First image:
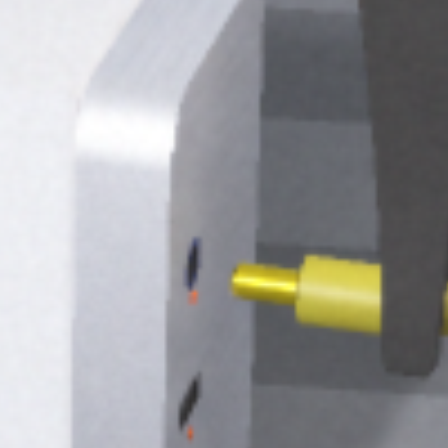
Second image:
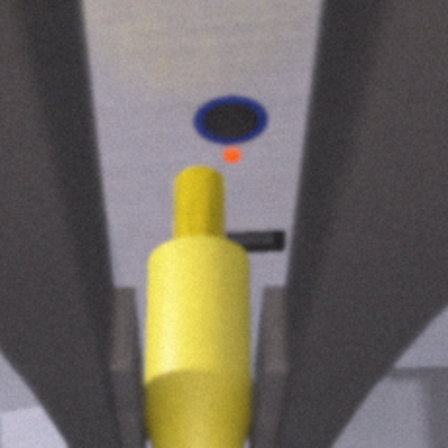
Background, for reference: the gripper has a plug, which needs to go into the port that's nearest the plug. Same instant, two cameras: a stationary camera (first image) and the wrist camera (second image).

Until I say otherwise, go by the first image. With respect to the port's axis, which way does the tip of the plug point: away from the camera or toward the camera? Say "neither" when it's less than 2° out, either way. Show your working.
If it were straight, the plug would be seen about 78° from end-on
It's seen about 78° from end-on
Its rear end leans 78 - 78 = 0°
Answer: neither
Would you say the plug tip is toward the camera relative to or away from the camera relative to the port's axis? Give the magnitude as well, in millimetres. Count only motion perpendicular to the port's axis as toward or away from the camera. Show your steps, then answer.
The first image: tip at [233, 279], port at [193, 263]
The second image: tip at [199, 176], port at [230, 120]
Let g be the gap along the axis, d the offset away from the first image's camera, and s the offset downward in the first image
s ≈ 1.5 mm
In the first image it looks 6.4 mm out along the axis: 0.98 g + 0.21 d = 6.4
In the second image it looks -3.3 mm across the axis (right is positive): 0.89 d - 0.45 s = -3.3
Solving: g = 7.2 mm, d = -2.9 mm
Answer: toward, 2.9 mm
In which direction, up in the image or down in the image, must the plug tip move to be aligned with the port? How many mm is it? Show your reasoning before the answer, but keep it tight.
Tip at [233, 279], port at [193, 263]
Gap along the axis ≈ 7.2 mm
Pushed straight in, it lands at [187, 272]
Its miss has a component of 10.0 px down in the image
Scale that way ≈ 6.58 px/mm
Offset = 10.0 / 6.58 = 1.5 mm
Answer: up, 1.5 mm
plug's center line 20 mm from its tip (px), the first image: [362, 297]
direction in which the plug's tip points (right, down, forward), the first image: [-0.96, -0.13, 0.23]
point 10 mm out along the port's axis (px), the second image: [231, 196]
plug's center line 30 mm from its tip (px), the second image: [197, 434]
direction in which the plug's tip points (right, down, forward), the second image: [0.05, -0.92, 0.40]
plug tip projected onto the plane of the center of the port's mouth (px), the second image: [200, 122]
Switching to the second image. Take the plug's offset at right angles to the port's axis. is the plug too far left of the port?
yes
